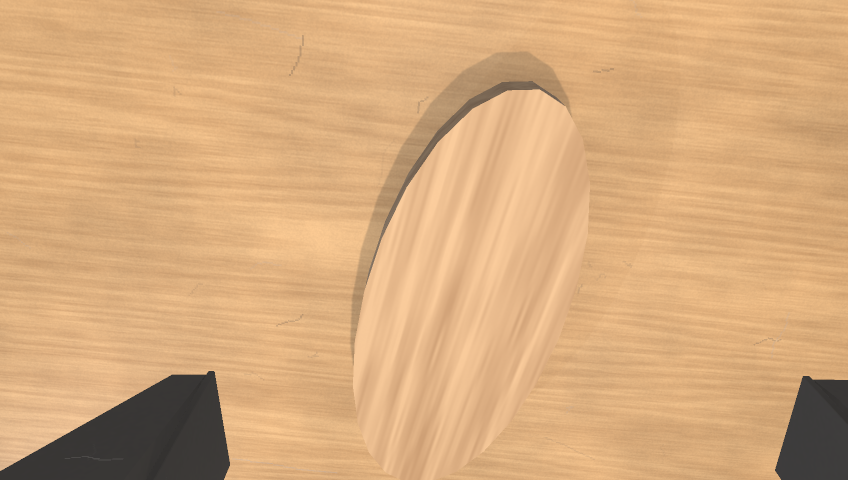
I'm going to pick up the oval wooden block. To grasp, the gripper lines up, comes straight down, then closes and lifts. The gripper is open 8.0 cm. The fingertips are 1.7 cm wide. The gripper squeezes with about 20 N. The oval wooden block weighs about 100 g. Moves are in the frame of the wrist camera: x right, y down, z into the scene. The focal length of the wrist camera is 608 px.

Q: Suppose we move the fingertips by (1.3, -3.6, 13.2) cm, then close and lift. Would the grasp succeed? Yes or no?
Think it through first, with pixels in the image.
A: Open fingertips: (379, 210) and (602, 211)
Their height above the table: 1.1 cm
Way in: clear.
The fingers overlap it by 0.6 cm from their tips.
Width at the pads: 7.2 cm
Once gripped, the pads press on it about 10° from head-on.
Weight: about 100 g
Center of mass: (462, 303), 4.0 cm horizontally from the middle of where it's gripped
The pads can hold that.
Answer: Yes
